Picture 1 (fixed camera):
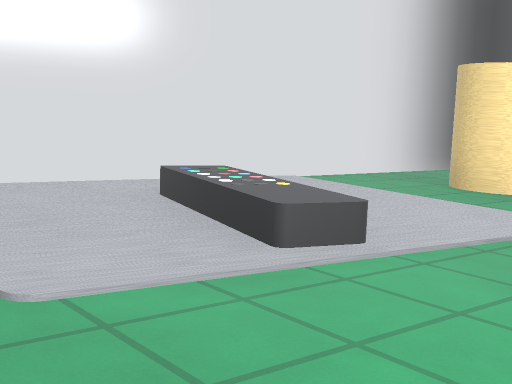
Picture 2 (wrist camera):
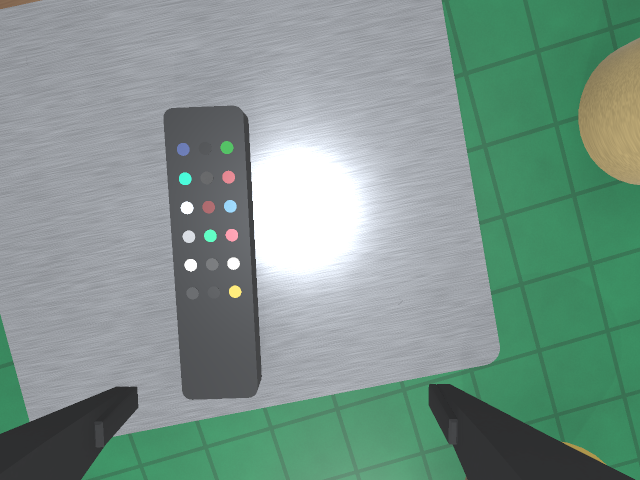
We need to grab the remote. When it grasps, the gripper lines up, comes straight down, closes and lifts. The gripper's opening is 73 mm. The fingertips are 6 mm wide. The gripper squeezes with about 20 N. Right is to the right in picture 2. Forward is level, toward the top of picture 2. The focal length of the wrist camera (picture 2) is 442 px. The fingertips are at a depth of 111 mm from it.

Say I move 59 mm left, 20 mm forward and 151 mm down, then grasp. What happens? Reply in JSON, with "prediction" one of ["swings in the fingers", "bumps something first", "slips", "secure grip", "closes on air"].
{"prediction": "secure grip"}

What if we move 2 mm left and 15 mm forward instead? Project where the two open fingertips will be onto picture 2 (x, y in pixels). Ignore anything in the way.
[128, 339] and [421, 337]

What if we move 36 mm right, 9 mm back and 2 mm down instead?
[283, 426] and [566, 424]
